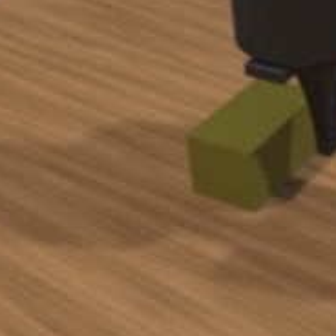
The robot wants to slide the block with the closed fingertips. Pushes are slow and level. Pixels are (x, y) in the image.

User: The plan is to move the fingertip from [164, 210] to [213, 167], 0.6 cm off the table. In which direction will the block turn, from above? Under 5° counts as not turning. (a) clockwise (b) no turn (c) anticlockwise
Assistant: a
